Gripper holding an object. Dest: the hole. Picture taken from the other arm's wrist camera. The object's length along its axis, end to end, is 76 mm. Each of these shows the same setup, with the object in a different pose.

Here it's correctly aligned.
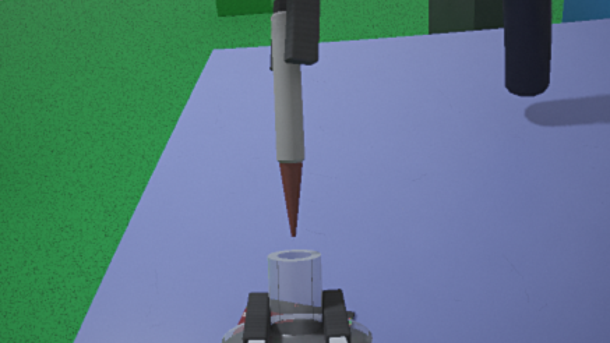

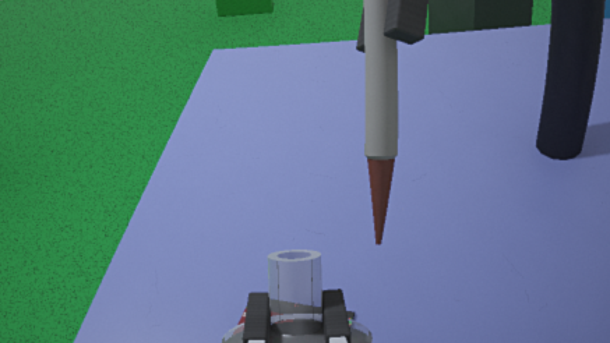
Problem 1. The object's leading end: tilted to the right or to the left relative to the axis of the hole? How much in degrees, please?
4 degrees left

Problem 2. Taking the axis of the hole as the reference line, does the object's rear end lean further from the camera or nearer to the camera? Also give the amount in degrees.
3 degrees nearer

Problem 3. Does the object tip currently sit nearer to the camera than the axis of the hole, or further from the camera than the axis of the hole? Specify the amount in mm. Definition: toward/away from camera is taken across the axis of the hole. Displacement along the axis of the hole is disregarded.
22 mm nearer
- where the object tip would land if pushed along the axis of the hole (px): (379, 267)
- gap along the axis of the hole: 7 mm

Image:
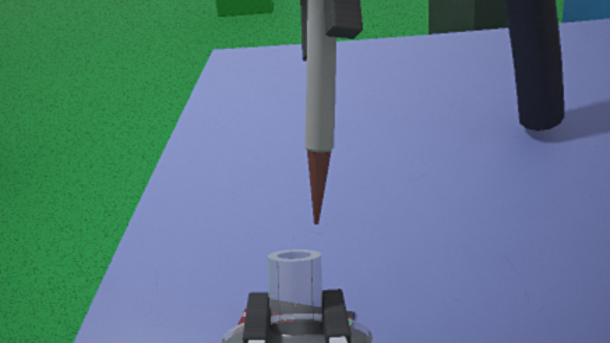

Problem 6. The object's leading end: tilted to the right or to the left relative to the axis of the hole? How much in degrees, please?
4 degrees left

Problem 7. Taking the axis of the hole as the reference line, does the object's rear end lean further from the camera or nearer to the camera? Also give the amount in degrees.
9 degrees nearer

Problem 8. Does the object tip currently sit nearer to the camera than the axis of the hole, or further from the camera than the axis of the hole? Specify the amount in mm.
1 mm nearer
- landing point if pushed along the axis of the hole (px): (317, 254)
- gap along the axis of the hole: 11 mm

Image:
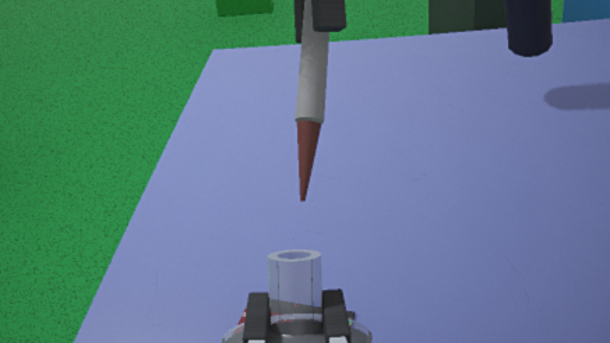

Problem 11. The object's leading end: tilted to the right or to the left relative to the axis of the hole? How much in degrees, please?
7 degrees left

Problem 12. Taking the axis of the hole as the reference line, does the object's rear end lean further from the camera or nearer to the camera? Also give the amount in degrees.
13 degrees further

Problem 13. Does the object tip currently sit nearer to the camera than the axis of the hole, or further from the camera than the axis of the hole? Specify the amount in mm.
11 mm nearer
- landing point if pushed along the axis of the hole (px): (304, 262)
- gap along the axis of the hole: 20 mm

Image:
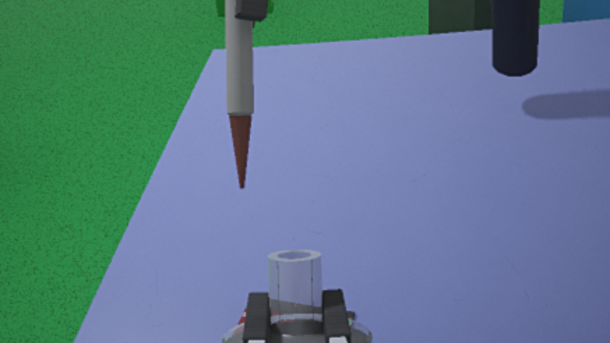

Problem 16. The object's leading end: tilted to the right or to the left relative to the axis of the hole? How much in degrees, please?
1 degree left

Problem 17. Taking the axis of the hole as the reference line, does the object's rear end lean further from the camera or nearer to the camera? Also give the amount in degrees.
2 degrees nearer

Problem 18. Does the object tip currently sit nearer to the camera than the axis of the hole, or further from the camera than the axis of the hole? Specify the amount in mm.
5 mm further
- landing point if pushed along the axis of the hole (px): (244, 253)
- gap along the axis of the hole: 23 mm

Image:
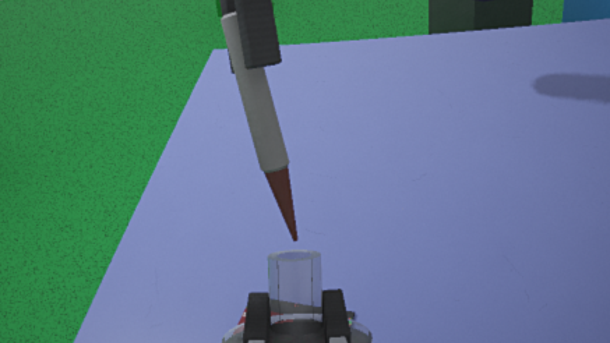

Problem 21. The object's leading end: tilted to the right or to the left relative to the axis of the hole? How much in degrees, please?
12 degrees right

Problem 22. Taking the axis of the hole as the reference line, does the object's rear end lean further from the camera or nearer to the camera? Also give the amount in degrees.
9 degrees nearer

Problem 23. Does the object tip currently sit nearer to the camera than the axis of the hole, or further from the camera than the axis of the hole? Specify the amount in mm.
4 mm nearer
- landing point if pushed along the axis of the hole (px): (296, 257)
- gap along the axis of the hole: 6 mm

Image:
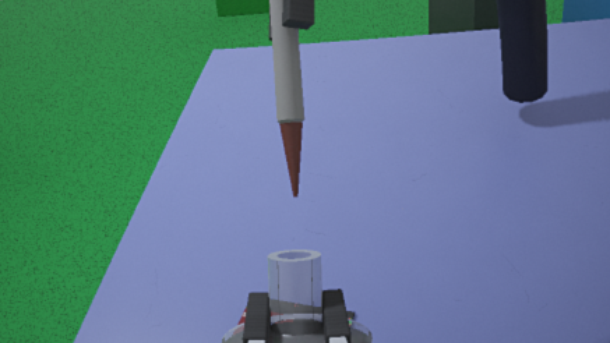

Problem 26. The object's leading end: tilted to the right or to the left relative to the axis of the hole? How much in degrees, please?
1 degree right

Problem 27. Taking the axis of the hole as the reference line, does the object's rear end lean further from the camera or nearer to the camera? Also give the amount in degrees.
4 degrees further

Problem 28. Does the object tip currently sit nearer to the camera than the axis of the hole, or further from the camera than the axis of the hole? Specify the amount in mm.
1 mm further
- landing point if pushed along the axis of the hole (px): (297, 254)
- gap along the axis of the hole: 20 mm

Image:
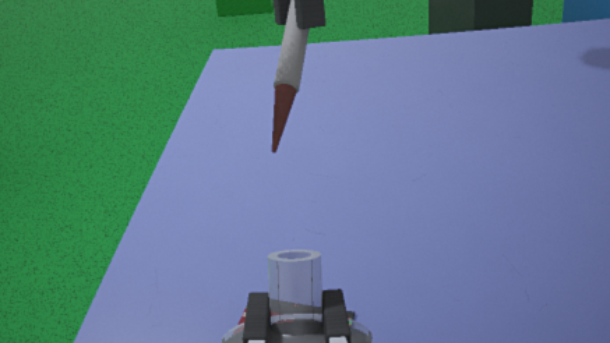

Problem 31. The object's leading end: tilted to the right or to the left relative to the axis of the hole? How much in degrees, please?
11 degrees left

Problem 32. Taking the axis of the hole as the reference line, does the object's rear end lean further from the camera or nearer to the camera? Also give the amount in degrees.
28 degrees further

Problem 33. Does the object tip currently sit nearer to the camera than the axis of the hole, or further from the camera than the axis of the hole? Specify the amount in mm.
2 mm nearer
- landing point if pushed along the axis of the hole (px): (277, 257)
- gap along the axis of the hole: 35 mm
